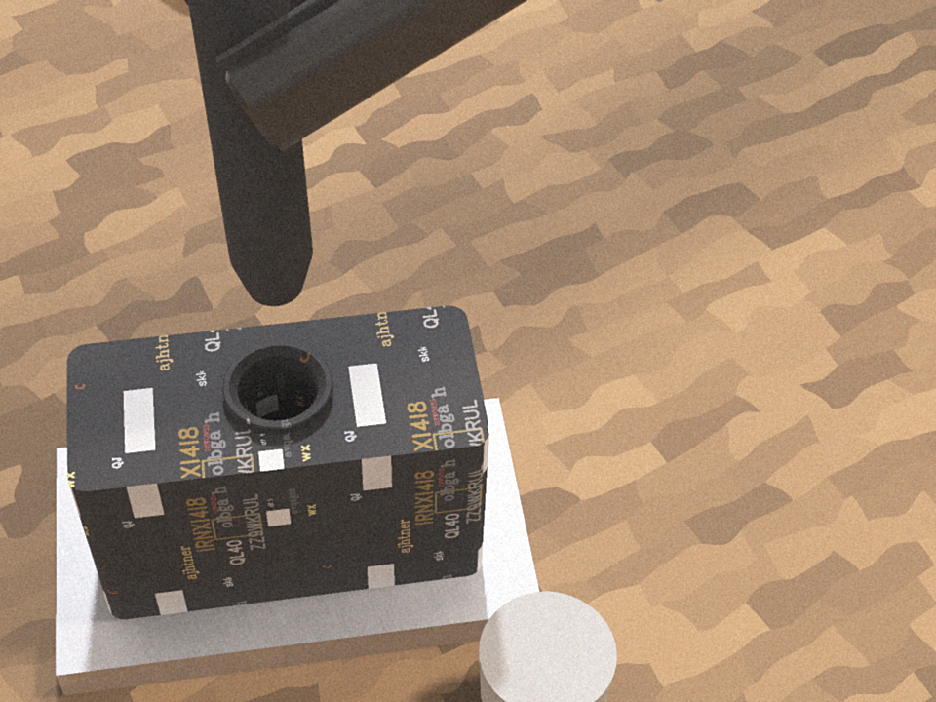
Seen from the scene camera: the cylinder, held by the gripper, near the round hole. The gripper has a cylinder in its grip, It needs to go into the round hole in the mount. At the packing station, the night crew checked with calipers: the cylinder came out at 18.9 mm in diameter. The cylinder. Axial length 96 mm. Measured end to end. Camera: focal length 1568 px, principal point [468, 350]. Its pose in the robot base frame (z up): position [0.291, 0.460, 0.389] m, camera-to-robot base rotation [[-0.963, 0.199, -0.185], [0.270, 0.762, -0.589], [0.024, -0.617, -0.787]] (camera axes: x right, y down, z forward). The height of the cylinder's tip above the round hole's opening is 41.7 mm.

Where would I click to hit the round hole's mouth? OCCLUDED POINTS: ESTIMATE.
[277, 383]
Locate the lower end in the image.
[275, 284]
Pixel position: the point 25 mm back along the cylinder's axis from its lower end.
[265, 211]
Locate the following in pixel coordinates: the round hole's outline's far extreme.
[273, 351]
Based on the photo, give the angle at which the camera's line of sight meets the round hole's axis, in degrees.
37.2
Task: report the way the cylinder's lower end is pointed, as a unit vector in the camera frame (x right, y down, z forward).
[-0.01, 0.61, 0.79]
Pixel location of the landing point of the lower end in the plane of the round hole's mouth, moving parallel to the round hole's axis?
[287, 392]
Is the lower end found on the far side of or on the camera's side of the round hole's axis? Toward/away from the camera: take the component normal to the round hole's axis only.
Camera's side
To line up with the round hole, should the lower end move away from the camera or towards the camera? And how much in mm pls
3 mm away
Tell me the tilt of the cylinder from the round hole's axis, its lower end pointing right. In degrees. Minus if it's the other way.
+0.6
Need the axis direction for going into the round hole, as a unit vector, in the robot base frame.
[0.00, 0.00, -1.00]
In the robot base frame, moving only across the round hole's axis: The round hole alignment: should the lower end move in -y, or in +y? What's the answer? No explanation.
-y
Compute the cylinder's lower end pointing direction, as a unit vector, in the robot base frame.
[-0.01, 0.00, -1.00]
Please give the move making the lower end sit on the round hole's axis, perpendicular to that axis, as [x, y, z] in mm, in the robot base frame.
[1.8, -3.4, 0.0]
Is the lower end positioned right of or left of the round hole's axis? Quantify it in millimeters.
2 mm right
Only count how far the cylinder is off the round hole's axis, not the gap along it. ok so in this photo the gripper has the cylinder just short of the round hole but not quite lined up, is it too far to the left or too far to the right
too far to the right
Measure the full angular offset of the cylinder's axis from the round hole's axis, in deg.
0.6
